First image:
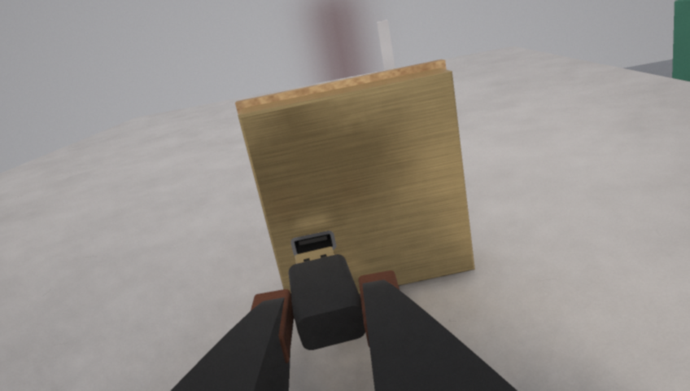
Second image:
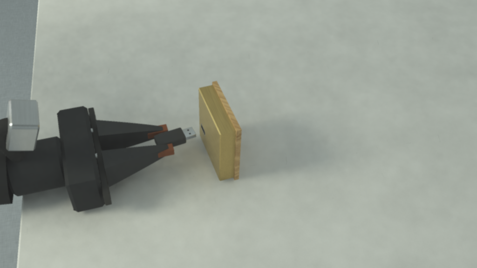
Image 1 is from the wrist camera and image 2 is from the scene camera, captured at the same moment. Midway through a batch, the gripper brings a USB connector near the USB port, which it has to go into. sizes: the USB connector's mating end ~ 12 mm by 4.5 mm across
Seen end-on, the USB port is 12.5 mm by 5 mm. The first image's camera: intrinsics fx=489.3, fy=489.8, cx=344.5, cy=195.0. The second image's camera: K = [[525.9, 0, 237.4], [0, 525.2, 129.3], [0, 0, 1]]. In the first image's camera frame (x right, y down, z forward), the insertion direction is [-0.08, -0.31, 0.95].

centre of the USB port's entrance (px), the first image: (313, 243)
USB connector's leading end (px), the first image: (314, 256)
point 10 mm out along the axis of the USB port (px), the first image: (314, 256)
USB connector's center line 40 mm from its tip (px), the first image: (331, 325)
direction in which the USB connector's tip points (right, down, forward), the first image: [-0.16, -0.30, 0.94]
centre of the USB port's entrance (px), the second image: (203, 129)
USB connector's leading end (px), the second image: (194, 131)
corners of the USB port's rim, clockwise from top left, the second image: (201, 123), (204, 132), (204, 135), (201, 127)
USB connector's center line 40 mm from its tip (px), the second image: (157, 142)
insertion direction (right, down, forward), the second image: [0.94, -0.23, 0.26]
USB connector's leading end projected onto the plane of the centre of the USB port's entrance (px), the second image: (203, 129)
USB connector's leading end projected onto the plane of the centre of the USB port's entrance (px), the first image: (313, 244)
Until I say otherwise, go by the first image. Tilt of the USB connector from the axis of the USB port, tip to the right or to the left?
left
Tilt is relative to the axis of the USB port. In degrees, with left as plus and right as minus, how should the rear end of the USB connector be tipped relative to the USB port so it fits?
+5°
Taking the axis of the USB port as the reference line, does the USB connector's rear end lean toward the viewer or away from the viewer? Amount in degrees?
toward, 1°
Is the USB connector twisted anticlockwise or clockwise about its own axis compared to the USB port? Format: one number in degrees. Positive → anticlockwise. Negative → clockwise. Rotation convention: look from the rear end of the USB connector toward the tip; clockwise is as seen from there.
-1
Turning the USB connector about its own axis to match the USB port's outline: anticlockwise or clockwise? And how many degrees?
anticlockwise, 1°
